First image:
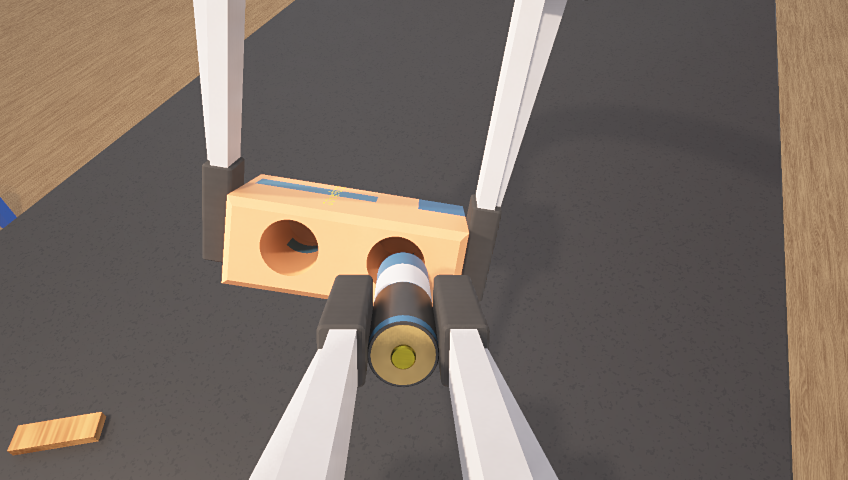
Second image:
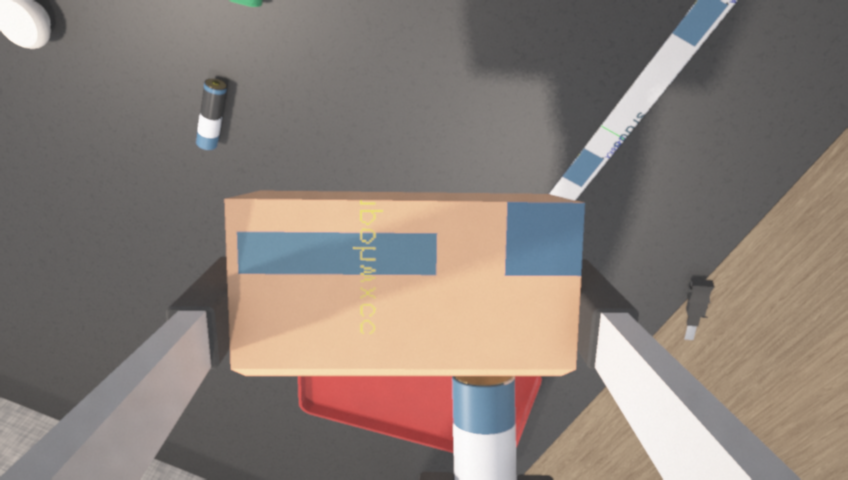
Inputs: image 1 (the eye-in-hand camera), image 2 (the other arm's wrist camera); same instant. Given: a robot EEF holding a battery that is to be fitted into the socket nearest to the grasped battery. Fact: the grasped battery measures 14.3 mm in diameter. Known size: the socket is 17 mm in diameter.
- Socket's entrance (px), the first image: (395, 264)
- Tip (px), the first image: (402, 276)
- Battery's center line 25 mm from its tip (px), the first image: (403, 309)
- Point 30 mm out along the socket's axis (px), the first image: (388, 305)
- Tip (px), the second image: (483, 374)
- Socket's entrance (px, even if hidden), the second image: (473, 358)
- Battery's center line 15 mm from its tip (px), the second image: (484, 437)
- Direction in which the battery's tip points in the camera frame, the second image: [-0.03, -0.99, -0.10]
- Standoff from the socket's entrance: 4.4 mm
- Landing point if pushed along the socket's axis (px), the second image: (483, 356)
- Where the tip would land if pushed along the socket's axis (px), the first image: (403, 271)
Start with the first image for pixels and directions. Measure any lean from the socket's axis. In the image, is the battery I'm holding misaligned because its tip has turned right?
No
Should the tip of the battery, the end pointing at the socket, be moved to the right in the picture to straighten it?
Yes
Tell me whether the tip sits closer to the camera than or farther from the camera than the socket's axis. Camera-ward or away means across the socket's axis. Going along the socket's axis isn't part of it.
Farther
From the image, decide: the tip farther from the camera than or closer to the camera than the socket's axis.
Farther
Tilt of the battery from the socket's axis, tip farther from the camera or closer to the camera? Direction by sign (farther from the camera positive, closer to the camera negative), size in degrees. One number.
+2
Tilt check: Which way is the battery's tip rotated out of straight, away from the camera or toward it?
The tip is rotated 2° away from the camera.
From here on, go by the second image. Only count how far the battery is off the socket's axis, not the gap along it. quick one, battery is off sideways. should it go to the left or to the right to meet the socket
to the left
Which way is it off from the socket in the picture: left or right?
Right
